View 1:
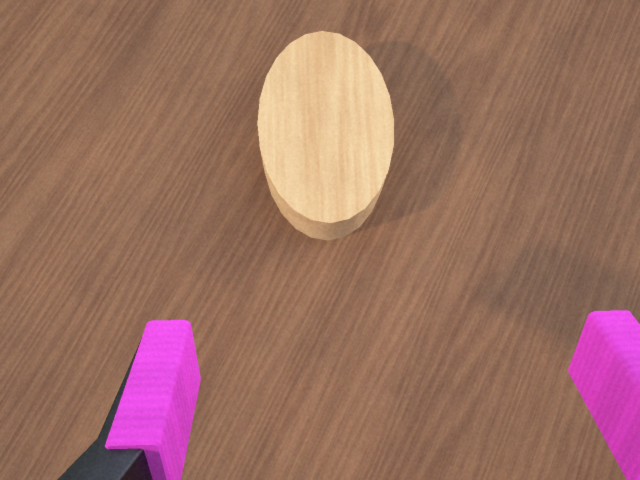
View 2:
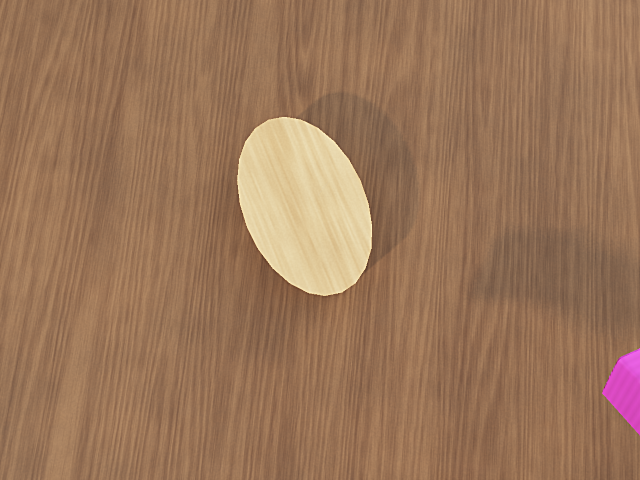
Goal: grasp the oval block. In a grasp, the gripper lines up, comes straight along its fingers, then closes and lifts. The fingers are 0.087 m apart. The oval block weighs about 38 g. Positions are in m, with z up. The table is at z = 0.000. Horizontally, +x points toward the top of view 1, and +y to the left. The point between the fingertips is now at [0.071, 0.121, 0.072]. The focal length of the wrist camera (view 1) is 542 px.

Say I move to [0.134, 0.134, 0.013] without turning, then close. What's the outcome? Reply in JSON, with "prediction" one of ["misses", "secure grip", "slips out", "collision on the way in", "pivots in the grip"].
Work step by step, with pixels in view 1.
Open fingertips: [205, 187] and [443, 184]
Their height above the table: 0.013 m
Way in: clear.
The fingers overlap it by 0.018 m from their tips.
Width at the pads: 0.043 m
Once gripped, the pads press on it about 15° from head-on.
Weight: about 38 g
Center of mass: [325, 135]
The pads can hold that.
Answer: {"prediction": "secure grip"}

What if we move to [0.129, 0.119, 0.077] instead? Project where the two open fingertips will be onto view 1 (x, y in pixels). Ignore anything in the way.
[215, 112] and [564, 108]

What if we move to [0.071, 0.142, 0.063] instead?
[116, 354] and [474, 345]

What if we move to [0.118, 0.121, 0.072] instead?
[208, 161] and [552, 156]

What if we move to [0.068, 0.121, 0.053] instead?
[211, 372] and [545, 363]

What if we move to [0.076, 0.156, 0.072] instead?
[44, 329] and [425, 321]

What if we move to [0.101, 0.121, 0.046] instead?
[221, 252] and [520, 246]
